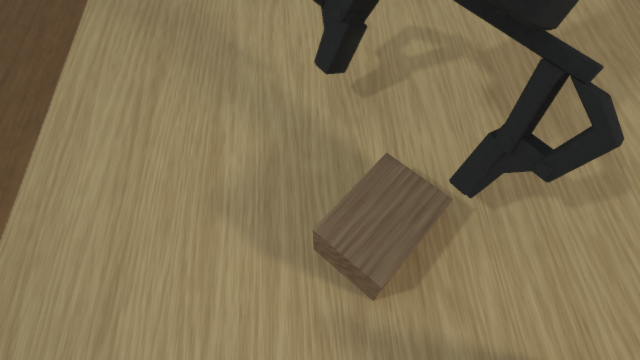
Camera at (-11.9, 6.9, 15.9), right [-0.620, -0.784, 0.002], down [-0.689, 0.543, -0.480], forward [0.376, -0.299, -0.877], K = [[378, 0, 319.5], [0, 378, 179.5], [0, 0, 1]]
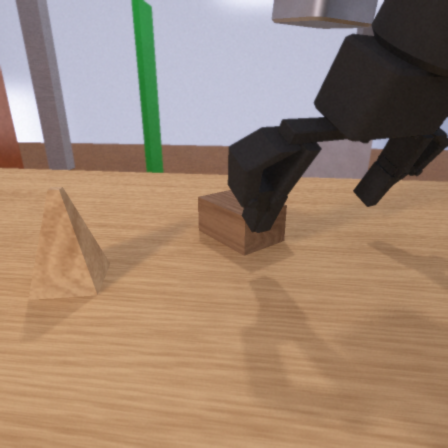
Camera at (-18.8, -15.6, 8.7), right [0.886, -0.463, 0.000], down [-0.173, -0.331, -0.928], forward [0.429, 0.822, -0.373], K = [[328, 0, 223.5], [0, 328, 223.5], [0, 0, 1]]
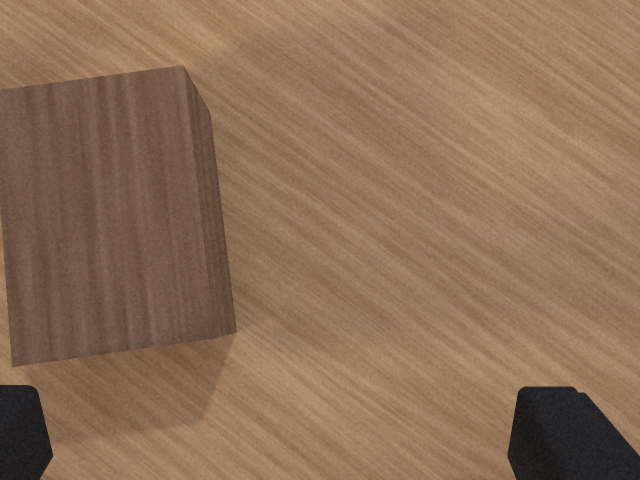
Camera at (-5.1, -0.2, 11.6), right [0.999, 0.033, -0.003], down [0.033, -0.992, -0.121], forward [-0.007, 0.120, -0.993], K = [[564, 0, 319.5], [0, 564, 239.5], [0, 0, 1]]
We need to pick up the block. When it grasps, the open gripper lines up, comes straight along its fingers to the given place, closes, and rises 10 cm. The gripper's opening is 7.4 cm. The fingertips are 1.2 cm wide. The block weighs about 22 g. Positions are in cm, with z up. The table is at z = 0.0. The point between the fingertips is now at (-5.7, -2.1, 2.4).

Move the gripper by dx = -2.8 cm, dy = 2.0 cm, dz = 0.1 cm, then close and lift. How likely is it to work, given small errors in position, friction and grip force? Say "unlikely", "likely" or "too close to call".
too close to call
